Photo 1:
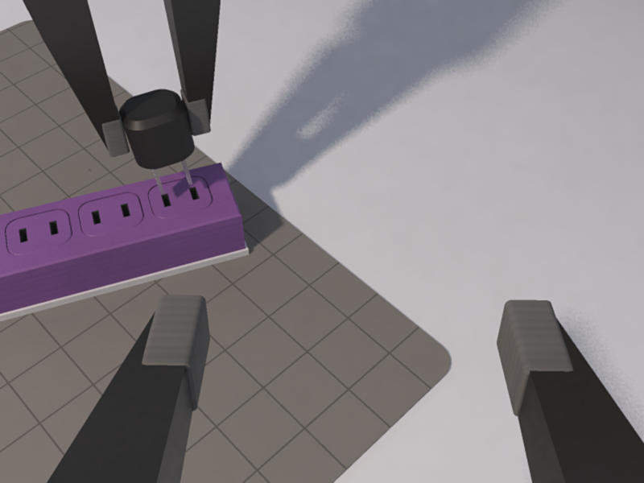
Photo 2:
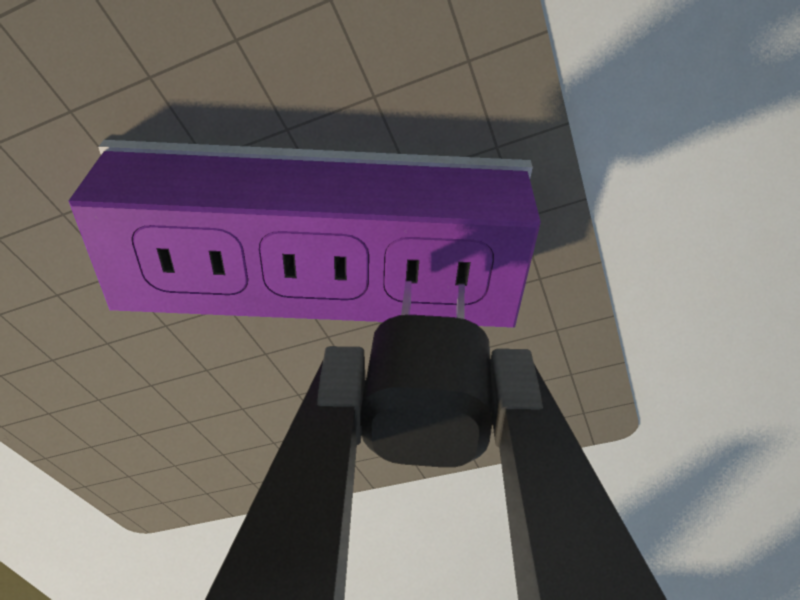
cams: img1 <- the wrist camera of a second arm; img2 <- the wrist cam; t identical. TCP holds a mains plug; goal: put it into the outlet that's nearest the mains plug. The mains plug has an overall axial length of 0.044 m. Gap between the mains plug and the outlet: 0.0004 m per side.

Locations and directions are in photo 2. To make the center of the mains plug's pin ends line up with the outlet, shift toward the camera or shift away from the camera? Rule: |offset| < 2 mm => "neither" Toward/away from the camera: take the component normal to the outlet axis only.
neither
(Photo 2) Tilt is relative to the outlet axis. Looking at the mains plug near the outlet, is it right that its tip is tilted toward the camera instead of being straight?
No
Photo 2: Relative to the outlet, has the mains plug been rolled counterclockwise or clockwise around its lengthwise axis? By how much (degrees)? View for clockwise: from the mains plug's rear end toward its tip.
Counterclockwise, 2.3 degrees
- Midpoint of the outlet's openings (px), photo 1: (180, 196)
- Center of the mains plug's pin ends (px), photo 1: (175, 185)
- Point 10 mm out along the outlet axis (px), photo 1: (177, 181)
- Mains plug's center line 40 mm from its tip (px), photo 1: (152, 113)
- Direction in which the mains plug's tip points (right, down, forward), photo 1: [0.08, 0.66, 0.75]
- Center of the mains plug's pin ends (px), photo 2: (434, 292)
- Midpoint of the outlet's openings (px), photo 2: (437, 272)
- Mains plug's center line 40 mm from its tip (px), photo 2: (425, 421)
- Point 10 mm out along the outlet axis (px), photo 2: (438, 299)
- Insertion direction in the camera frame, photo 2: [0.01, -0.68, 0.73]
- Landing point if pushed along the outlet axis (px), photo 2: (433, 272)
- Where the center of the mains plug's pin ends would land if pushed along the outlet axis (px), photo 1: (177, 197)
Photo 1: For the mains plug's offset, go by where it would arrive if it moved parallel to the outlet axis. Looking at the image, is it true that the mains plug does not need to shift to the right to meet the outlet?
No
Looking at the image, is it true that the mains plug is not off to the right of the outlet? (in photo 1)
Yes
